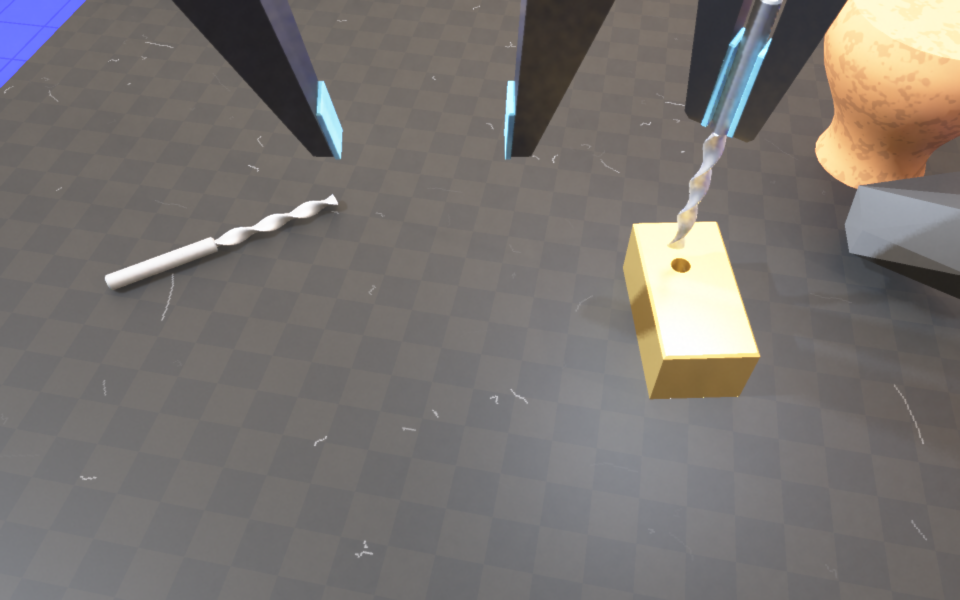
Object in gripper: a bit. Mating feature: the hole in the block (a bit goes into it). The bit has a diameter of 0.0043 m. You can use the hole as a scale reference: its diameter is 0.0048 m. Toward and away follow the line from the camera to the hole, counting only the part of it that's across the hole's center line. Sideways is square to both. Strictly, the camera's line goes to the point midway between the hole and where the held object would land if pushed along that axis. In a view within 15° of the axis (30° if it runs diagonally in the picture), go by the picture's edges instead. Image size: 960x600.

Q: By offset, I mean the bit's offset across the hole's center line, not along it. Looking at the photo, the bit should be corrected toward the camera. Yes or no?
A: Yes
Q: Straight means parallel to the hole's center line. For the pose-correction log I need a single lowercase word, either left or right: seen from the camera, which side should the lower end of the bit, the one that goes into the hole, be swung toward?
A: right
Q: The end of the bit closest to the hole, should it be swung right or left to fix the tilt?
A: It should be swung right.
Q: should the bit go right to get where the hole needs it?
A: yes
